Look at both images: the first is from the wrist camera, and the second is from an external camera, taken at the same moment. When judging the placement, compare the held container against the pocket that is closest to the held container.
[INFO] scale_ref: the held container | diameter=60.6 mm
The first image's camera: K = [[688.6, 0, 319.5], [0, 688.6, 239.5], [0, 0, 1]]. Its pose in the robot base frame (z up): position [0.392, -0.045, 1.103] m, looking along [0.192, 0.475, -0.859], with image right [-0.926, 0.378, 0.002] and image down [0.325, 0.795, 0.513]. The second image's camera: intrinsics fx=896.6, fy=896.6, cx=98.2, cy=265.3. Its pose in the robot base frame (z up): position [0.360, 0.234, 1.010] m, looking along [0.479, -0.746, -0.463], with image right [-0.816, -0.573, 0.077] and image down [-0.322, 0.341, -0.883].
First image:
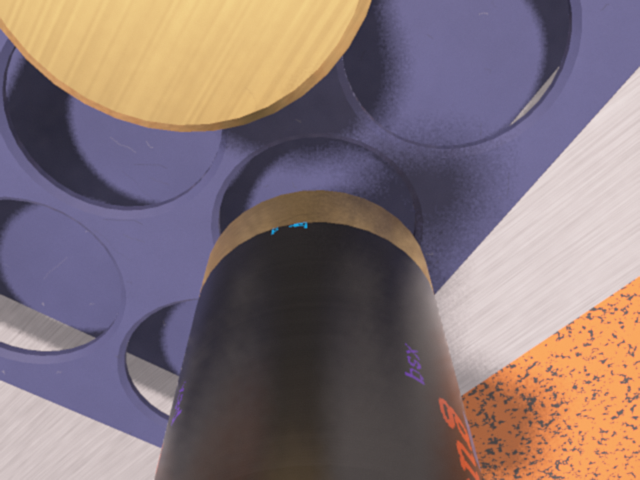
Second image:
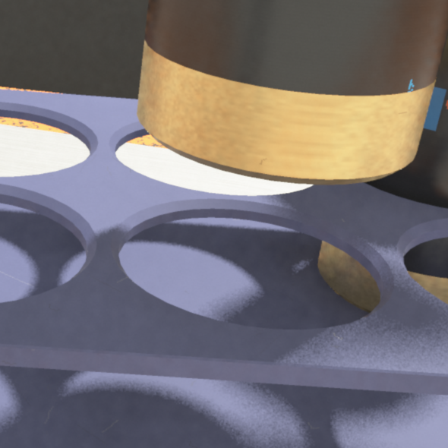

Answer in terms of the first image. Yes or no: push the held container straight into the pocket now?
Yes. It's lined up and straight, so guide it straight in.

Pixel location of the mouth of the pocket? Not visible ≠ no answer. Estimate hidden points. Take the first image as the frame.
[317, 232]

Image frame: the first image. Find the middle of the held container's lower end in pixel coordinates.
[316, 285]

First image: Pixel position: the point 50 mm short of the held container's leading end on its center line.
[317, 419]

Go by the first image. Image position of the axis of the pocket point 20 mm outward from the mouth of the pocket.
[317, 267]

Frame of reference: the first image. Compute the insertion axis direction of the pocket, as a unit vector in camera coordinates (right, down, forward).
[0.00, -0.51, 0.86]

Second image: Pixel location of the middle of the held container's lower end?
[272, 134]

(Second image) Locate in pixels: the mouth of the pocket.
[250, 255]

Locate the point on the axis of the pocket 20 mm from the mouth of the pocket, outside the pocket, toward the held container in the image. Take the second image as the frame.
[264, 176]

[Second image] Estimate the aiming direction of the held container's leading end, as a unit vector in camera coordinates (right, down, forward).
[-0.08, 0.88, 0.47]

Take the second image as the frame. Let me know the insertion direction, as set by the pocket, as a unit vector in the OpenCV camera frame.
[-0.08, 0.88, 0.46]

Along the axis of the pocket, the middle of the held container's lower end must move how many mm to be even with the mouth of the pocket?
29.8 mm

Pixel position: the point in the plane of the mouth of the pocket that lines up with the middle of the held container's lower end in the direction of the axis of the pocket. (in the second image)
[251, 254]

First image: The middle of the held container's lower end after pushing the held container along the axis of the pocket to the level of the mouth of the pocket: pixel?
[316, 231]

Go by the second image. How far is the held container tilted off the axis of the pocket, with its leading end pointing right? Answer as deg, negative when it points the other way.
-0.4
